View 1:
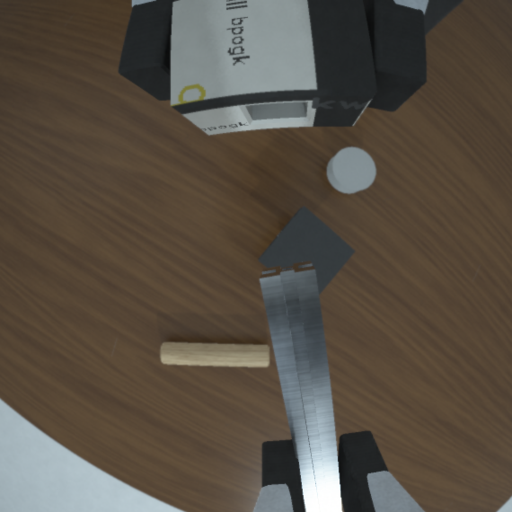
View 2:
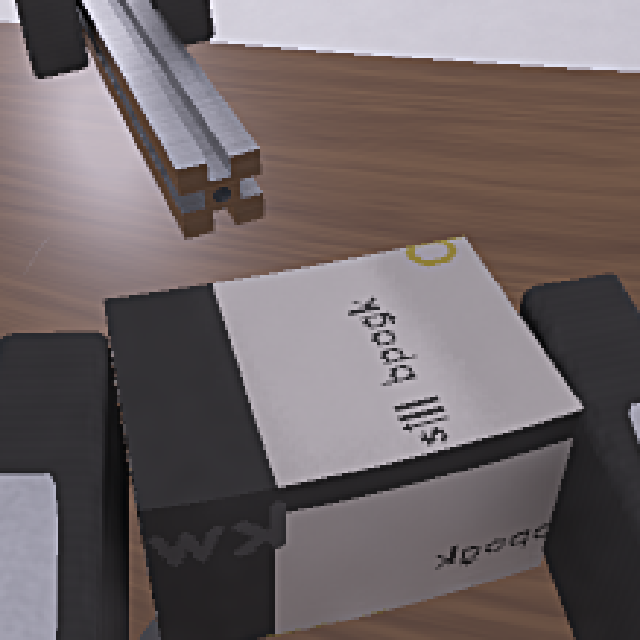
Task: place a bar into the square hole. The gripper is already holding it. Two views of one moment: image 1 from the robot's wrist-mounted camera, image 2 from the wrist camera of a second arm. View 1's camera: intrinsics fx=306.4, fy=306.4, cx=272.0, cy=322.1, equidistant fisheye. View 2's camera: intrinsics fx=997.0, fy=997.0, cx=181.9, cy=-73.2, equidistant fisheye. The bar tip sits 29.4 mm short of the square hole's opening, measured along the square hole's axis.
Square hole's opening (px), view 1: (278, 113)
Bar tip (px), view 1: (287, 268)
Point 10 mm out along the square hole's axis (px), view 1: (281, 165)
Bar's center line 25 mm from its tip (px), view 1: (305, 380)
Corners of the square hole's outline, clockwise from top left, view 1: (244, 107), (308, 103), (306, 120), (252, 123)
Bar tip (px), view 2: (222, 194)
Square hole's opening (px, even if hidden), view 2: (285, 345)
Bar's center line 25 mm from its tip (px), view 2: (163, 99)
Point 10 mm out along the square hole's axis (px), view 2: (260, 280)
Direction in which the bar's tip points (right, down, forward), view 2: [0.29, 0.29, -0.91]
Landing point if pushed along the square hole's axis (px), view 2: (285, 364)
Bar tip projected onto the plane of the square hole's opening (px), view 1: (279, 117)
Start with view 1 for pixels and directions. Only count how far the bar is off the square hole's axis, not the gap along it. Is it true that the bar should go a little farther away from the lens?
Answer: No
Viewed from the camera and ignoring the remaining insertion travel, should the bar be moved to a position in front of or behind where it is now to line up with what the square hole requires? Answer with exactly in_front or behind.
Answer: in_front
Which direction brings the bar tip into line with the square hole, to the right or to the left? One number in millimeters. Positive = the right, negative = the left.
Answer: -0.1
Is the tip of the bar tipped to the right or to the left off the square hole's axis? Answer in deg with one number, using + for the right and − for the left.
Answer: -7
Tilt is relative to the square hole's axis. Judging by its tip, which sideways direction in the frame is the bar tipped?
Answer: Left
